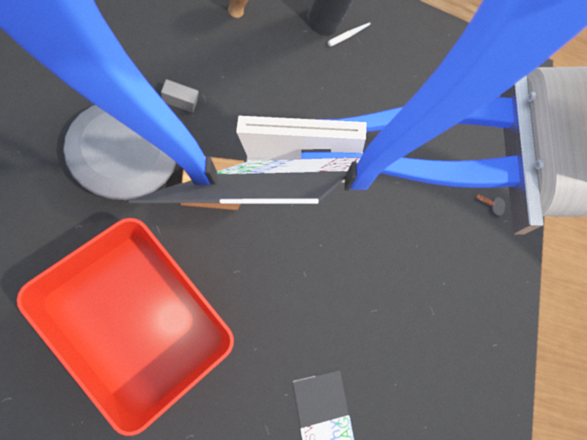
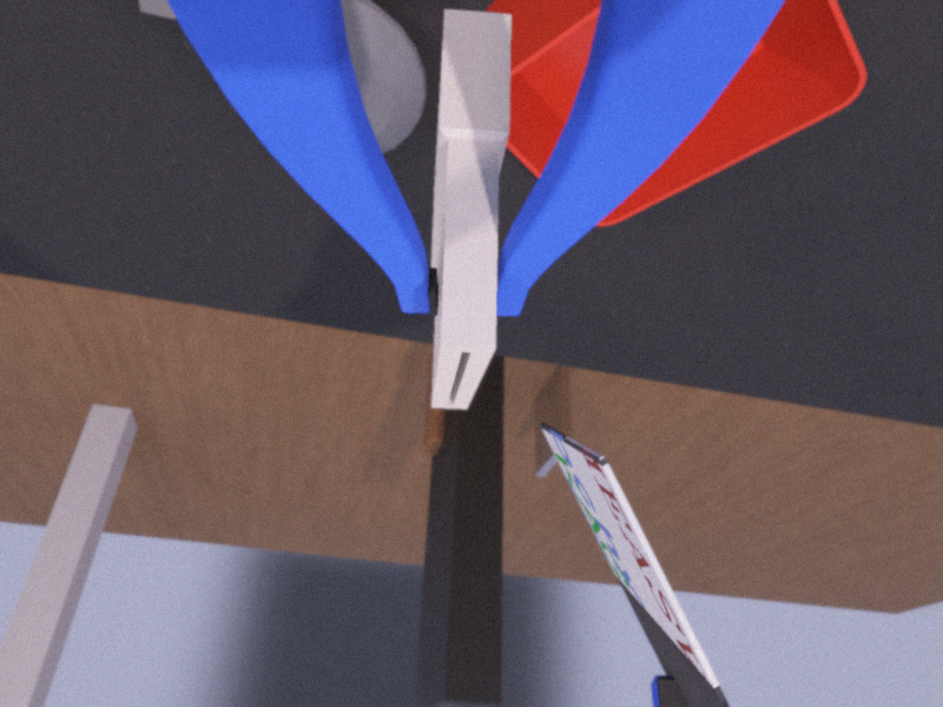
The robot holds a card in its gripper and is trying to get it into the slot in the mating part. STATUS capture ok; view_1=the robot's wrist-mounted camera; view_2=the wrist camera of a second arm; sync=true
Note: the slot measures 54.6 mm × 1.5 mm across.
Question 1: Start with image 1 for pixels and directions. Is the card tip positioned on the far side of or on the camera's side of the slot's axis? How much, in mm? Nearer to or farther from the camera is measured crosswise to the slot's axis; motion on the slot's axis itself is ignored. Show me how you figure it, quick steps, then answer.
Image 1: tip at (306, 160), slot at (300, 127)
Image 2: tip at (564, 436), slot at (456, 384)
Let g be the gap along the axis, d the offset away from image 1's camera, and s the offset to the right in image 1
s ≈ 0.7 mm
In image 1 it looks -14.4 mm out along the axis: 0.45 g + 0.89 d = -14.4
In image 2 it looks 9.3 mm out along the axis: 0.98 g + 0.02 d - 0.19 s = 9.3
Solving: g = 10.1 mm, d = -21.3 mm
=> 21.3 mm to the camera's side

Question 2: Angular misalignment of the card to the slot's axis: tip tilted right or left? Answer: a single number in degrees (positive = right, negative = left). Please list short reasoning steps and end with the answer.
Tip at (306, 160)
50 mm back along its center line: (265, 178)
If it were straight, that would be at (300, 102)
The difference has a component of 42.6 px left
At about 3.0 px/mm, that's 42.6 / 3.0 = 14.2 mm
Its tail end leans asin(14.2 / 50) = 16° that way, so its tip points right
=> 16

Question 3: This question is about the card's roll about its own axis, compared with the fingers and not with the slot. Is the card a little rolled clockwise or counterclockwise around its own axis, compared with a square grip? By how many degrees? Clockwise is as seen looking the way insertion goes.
6° counterclockwise

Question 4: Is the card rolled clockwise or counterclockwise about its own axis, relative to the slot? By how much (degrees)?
4° counterclockwise

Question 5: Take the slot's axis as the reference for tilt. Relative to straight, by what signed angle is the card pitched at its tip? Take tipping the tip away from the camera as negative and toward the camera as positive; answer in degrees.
-28°

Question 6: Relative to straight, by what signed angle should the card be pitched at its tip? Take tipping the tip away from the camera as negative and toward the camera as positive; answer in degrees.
+28°

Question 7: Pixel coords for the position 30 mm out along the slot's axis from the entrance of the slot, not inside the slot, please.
(297, 94)

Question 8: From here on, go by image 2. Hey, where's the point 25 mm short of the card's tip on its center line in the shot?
(623, 552)

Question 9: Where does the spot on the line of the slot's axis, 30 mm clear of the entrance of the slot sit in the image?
(451, 541)

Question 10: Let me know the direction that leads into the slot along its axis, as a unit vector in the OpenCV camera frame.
[0.03, -0.97, 0.23]

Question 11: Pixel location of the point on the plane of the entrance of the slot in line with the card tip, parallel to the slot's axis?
(564, 384)

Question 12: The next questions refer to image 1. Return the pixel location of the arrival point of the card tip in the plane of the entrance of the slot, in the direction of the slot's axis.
(306, 168)
